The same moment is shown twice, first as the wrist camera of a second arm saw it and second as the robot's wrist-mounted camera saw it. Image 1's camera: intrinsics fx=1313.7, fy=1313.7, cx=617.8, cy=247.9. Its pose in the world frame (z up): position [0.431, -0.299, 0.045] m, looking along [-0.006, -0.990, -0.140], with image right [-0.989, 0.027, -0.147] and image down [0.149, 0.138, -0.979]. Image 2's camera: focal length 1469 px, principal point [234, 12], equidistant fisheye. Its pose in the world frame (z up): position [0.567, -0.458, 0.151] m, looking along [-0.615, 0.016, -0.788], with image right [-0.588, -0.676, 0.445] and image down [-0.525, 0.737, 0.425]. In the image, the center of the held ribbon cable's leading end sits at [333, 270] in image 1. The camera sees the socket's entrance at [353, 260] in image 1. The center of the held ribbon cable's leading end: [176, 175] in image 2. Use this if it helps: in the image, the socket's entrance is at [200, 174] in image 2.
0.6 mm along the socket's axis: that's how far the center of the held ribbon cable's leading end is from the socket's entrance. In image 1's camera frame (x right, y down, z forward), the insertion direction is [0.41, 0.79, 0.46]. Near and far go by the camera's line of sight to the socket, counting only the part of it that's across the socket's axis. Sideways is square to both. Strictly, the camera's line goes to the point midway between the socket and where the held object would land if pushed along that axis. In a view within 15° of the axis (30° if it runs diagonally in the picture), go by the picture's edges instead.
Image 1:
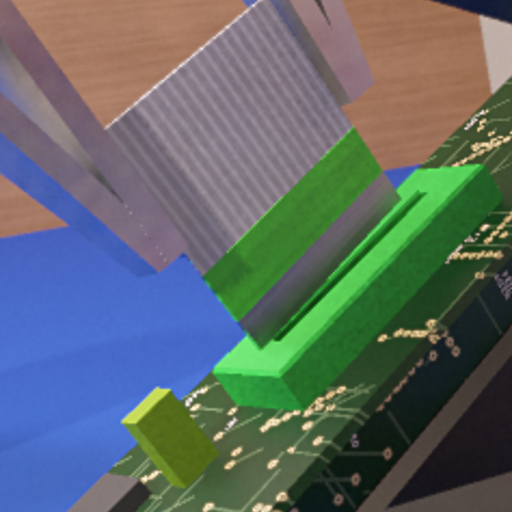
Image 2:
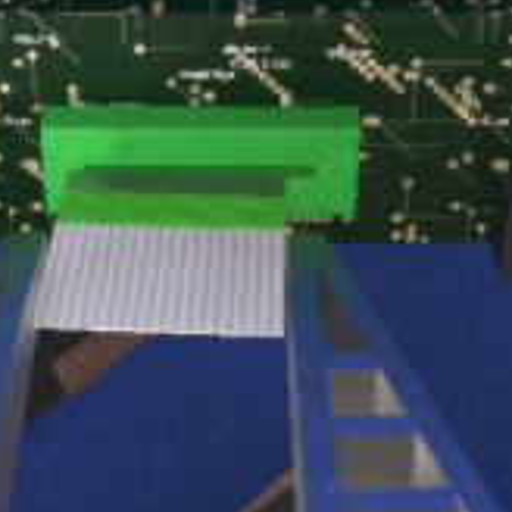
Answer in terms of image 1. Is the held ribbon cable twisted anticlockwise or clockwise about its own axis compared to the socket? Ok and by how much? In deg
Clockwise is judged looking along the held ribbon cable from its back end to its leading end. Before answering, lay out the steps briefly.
Across its leading end, its midline runs from [262, 347] to [397, 201]
Matched to the socket, that would run from [262, 347] to [397, 201]
So it's rolled about 0°
Final answer: 0 degrees

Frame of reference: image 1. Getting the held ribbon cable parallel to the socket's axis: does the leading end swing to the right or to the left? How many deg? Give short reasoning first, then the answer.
Leading end at [333, 270]
20 mm back along its center line: [224, 118]
If it were straight, that would be at [230, 113]
The difference has a component of 7.4 px to the left
At about 10.3 px/mm, that's 7.4 / 10.3 = 0.7 mm
Its back end leans asin(0.7 / 20) = 2° that way, so its leading end points to the right
Final answer: 2 degrees left

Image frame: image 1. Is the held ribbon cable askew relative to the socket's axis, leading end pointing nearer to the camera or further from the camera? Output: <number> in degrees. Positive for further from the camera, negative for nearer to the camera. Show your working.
If it were straight, the held ribbon cable would be seen about 68° from end-on
It's seen about 67° from end-on
Its back end leans 68 - 67 = 1° nearer to the camera, so its leading end points further from the camera
Final answer: 1

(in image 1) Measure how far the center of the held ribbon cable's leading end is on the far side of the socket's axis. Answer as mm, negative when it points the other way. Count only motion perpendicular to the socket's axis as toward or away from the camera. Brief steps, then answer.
Image 1: leading end at [333, 270], socket at [353, 260]
Image 2: leading end at [176, 175], socket at [200, 174]
Let g be the gap along the axis, d the offset away from image 1's camera, and s the offset to the right in image 1
s ≈ -2.4 mm
In image 1 it looks 0.2 mm out along the axis: 0.93 g + 0.38 d = 0.2
In image 2 it looks 0.1 mm out along the axis: 0.57 g - 0.72 d + 0.4 s = 0.1
Solving: g = 0.6 mm, d = -1.0 mm
Final answer: -1.0
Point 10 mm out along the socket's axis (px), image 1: [305, 185]
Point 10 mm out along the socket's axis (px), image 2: [198, 228]
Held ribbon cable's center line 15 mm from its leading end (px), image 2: [166, 257]
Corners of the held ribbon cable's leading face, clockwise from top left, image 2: [72, 169], [282, 175], [282, 180], [72, 174]
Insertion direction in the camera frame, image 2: [0.00, -0.47, 0.88]
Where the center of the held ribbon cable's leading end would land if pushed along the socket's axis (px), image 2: [177, 172]
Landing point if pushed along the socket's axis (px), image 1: [336, 275]

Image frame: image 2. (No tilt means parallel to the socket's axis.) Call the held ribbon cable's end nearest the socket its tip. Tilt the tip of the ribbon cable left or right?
Left
